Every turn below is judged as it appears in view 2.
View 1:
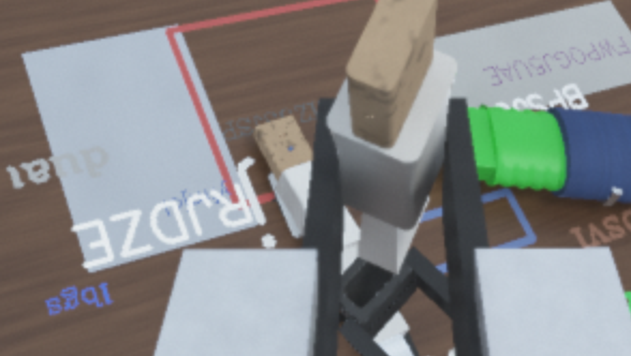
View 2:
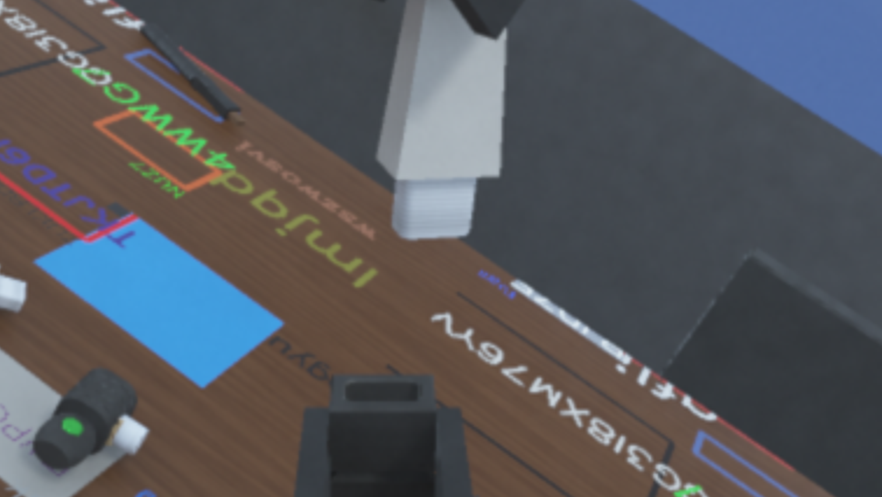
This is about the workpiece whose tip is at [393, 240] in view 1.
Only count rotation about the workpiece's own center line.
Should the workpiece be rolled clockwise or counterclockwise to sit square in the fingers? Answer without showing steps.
Counterclockwise
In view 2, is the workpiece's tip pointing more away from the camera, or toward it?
Away
